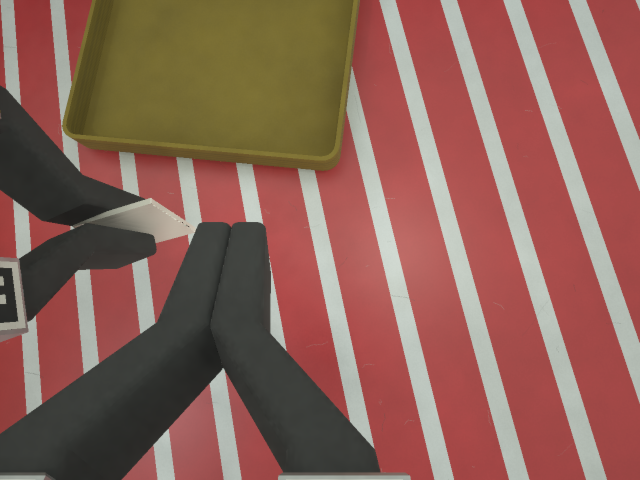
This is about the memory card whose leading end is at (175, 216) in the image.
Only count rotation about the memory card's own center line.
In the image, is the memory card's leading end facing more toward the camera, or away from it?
Toward
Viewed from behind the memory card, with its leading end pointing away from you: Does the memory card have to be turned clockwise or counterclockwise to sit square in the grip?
Clockwise
